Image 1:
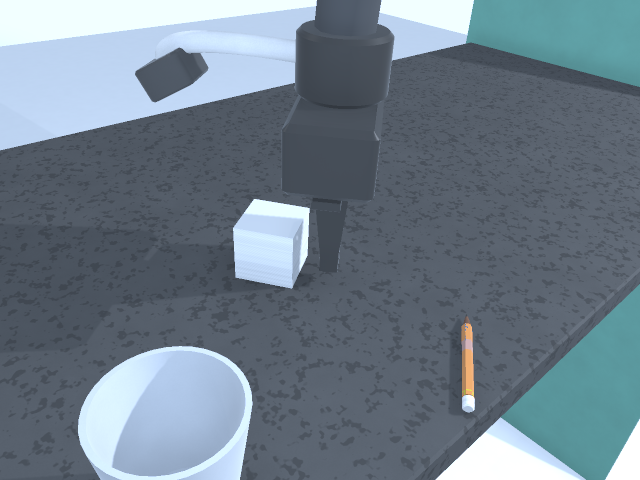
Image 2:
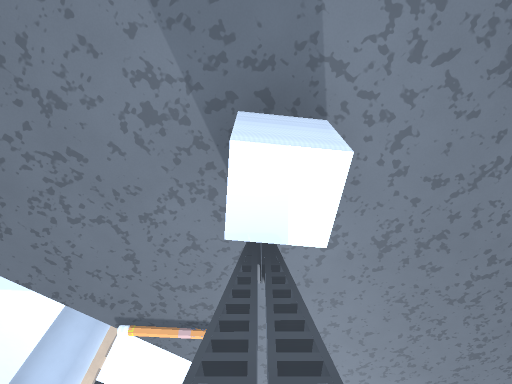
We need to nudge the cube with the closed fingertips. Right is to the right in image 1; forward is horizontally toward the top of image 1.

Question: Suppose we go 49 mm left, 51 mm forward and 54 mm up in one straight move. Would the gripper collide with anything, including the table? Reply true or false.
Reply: true
